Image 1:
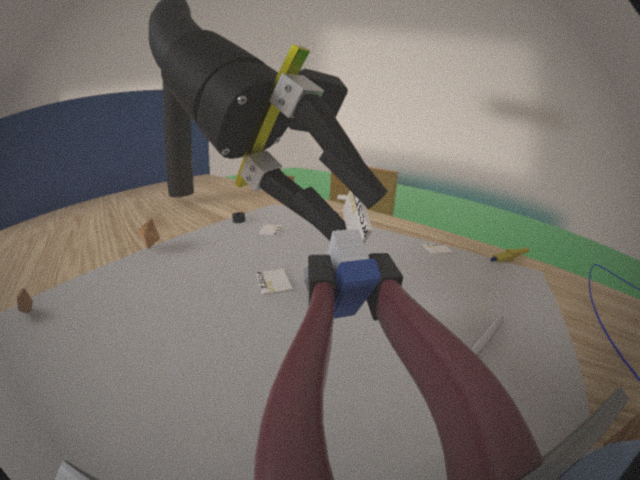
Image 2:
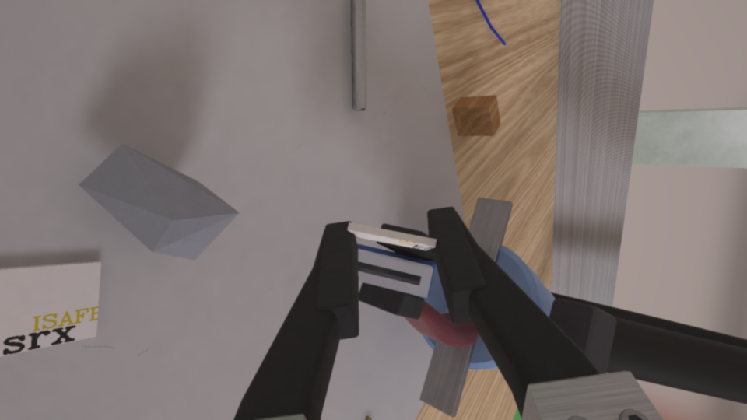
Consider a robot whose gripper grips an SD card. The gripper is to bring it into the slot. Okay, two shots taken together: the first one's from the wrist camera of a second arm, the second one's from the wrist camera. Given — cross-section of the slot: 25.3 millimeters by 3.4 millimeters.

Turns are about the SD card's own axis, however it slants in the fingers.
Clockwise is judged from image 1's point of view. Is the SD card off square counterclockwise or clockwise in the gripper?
counterclockwise
